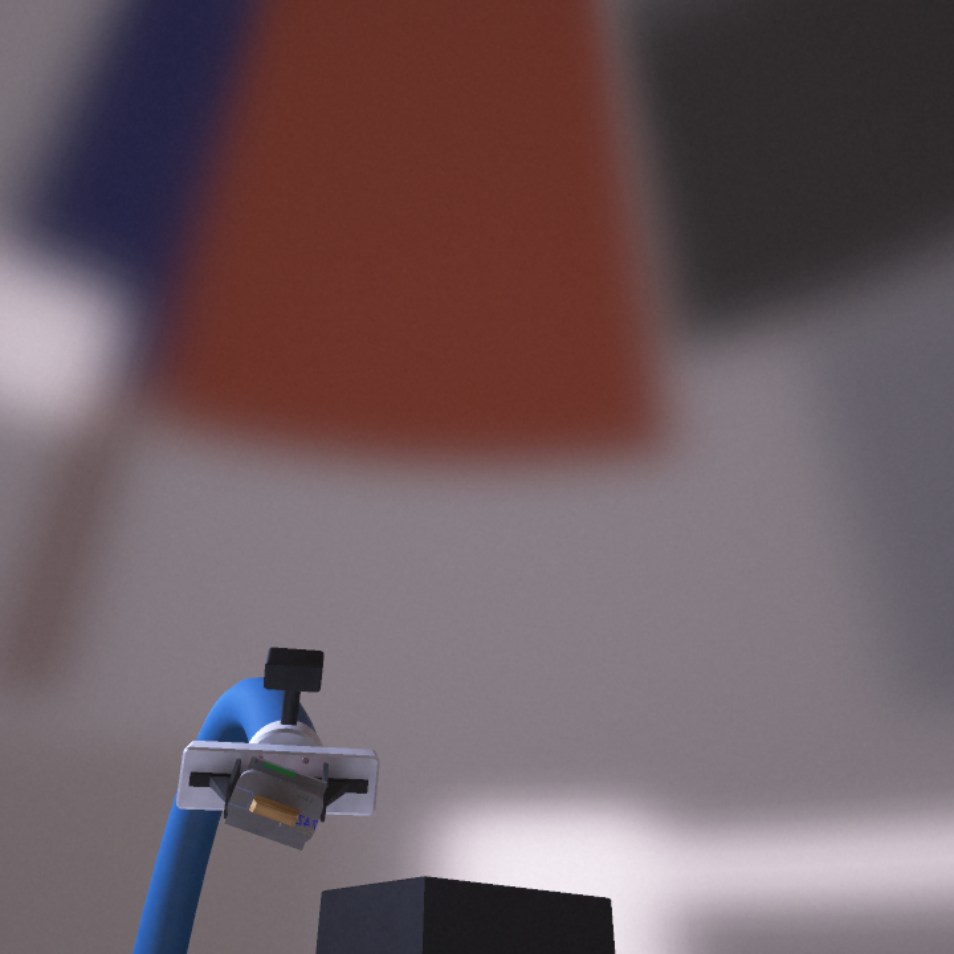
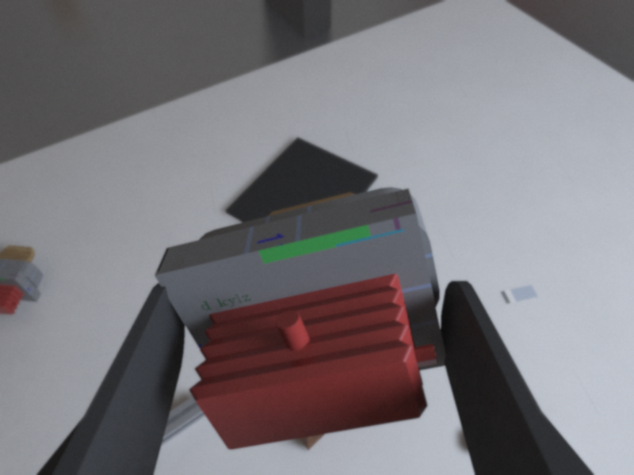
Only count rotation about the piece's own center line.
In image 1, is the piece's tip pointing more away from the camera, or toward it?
Toward
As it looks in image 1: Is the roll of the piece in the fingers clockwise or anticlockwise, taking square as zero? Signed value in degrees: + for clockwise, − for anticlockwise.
16
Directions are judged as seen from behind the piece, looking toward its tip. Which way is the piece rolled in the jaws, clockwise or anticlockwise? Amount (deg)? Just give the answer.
Anticlockwise, 16 deg
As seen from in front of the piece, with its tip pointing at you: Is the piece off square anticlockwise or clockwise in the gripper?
Clockwise
